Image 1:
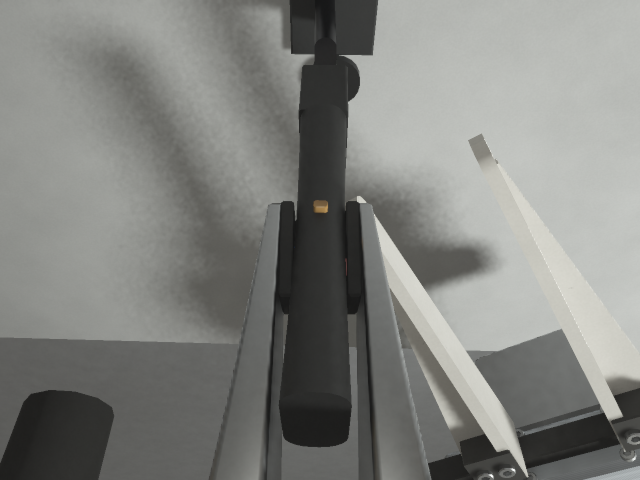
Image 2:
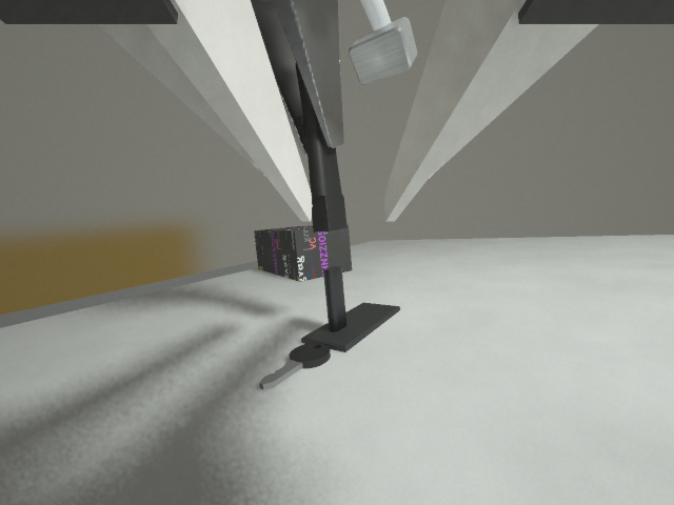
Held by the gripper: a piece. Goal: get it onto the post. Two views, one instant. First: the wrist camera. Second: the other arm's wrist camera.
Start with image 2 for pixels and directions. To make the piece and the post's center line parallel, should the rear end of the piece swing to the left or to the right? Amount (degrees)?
1 degree right
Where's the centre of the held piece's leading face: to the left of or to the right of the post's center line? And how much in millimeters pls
0.9 mm right
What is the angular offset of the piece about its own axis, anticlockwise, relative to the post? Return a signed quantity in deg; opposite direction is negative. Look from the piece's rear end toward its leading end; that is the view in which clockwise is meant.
1
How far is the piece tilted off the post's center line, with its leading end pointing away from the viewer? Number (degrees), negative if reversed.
-1
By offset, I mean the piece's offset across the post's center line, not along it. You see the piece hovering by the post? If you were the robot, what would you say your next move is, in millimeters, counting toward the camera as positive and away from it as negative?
+1.8 mm
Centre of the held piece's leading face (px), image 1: (324, 96)
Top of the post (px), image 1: (325, 59)
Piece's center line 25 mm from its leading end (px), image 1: (322, 161)
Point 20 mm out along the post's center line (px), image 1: (325, 101)
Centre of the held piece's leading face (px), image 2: (330, 230)
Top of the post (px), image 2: (332, 268)
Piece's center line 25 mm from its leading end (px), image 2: (325, 183)
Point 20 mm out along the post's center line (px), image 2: (329, 231)
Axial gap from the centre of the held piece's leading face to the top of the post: 20.7 mm
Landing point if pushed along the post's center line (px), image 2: (334, 267)
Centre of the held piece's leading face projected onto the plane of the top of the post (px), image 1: (324, 52)
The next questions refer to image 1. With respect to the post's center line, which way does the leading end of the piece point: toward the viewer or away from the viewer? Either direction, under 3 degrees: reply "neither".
neither
